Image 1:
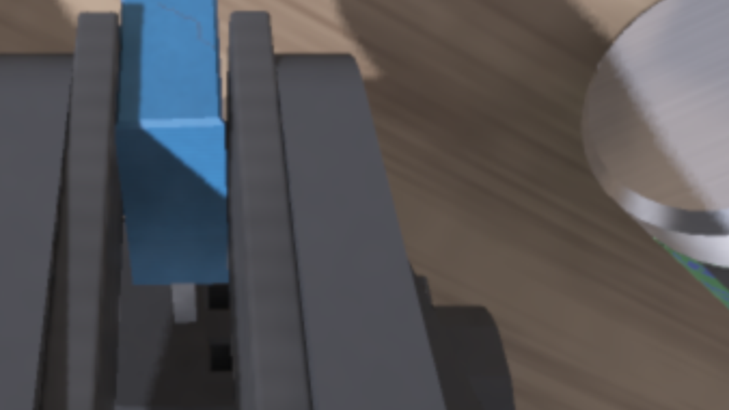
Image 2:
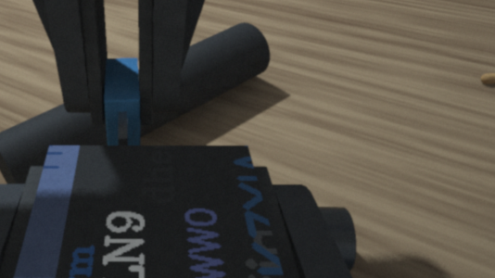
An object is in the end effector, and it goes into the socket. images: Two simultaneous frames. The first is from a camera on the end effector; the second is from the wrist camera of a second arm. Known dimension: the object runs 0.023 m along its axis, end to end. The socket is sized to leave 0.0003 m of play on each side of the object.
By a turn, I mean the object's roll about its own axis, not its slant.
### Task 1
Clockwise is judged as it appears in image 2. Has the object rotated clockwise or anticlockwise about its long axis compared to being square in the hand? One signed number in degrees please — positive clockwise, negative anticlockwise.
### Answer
0

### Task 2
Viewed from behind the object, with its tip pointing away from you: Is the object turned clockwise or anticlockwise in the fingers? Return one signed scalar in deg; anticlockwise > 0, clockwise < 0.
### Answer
0

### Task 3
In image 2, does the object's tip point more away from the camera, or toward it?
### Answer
toward
